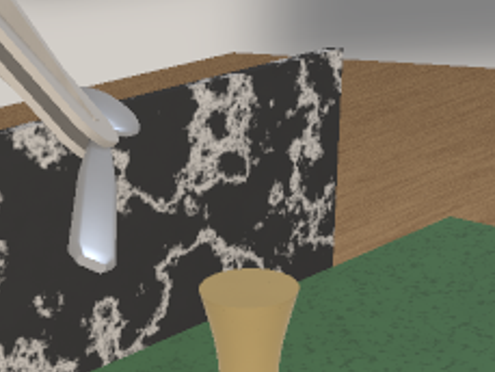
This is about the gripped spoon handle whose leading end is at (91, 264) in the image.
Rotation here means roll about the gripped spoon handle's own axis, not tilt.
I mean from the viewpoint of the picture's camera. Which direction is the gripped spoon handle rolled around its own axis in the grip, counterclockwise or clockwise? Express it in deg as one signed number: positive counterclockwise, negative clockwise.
17.9
